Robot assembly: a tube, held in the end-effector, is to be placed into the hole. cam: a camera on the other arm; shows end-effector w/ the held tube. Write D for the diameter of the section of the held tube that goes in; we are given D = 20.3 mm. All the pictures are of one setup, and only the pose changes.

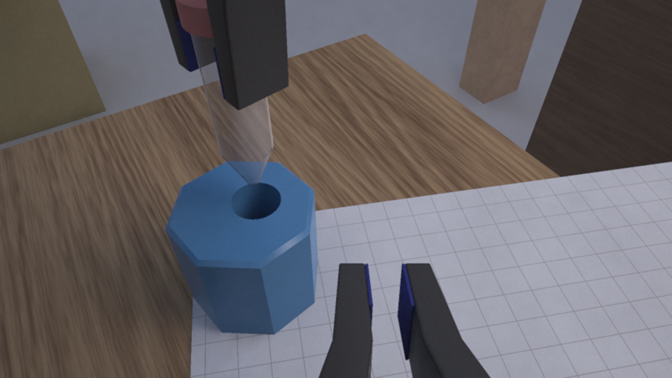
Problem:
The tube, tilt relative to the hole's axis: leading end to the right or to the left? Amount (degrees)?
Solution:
0 degrees

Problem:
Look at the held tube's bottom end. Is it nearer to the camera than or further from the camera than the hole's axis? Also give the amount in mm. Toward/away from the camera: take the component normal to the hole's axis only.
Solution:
0.0 mm
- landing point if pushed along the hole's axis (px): (256,200)

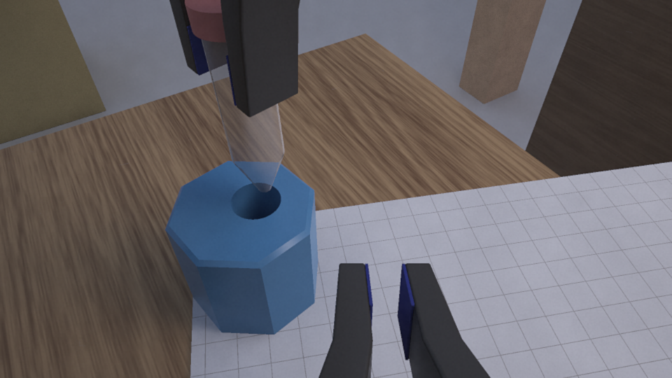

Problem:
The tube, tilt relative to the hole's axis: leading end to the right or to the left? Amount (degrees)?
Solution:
1 degree right

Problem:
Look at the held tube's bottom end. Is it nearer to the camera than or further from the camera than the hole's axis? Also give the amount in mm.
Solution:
2.8 mm nearer
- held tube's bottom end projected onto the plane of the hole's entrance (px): (267,203)

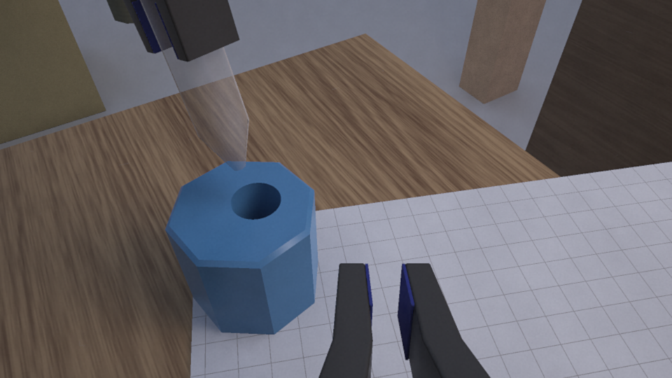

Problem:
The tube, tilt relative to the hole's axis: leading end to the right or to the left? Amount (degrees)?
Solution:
9 degrees right

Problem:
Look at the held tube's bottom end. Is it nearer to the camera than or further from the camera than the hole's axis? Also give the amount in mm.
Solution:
3.8 mm further
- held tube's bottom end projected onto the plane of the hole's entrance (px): (245,196)

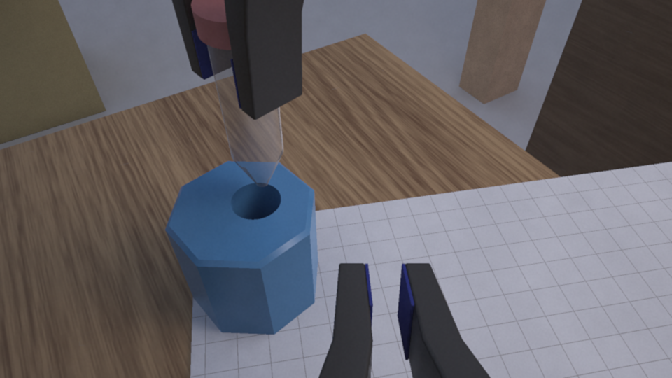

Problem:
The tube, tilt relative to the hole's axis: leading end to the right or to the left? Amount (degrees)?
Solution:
0 degrees

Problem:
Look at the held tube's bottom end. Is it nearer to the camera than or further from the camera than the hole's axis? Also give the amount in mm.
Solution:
1.5 mm further
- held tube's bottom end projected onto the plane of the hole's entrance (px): (264,196)

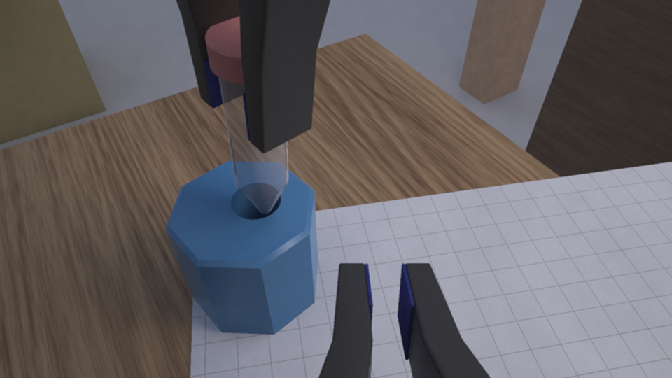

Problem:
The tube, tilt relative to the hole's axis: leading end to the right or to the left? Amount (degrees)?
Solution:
2 degrees left

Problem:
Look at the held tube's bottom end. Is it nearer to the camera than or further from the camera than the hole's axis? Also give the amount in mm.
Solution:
7.3 mm nearer
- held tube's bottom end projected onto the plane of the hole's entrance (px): (265,211)

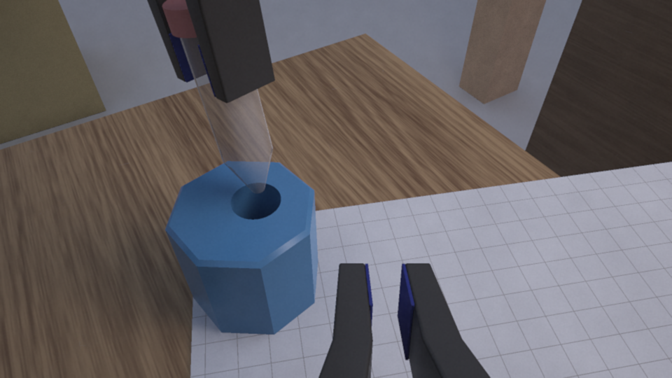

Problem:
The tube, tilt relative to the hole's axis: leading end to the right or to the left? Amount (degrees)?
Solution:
6 degrees right

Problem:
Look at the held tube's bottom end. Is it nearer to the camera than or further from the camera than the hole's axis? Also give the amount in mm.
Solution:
0.5 mm further
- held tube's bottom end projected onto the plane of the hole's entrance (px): (260,198)

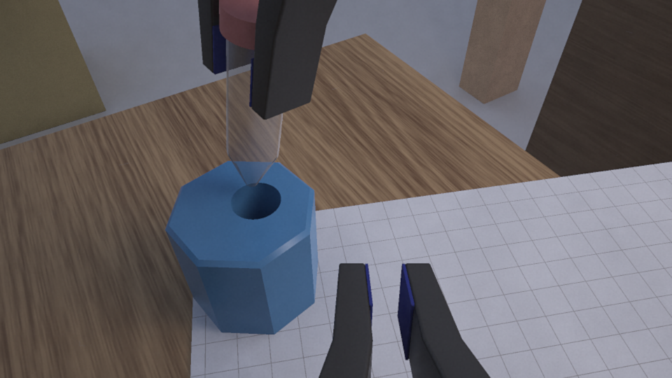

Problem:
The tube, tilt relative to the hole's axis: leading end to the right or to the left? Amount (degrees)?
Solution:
9 degrees left

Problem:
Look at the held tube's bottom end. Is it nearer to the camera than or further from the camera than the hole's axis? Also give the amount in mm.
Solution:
4.5 mm further
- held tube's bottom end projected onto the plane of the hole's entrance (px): (253,193)
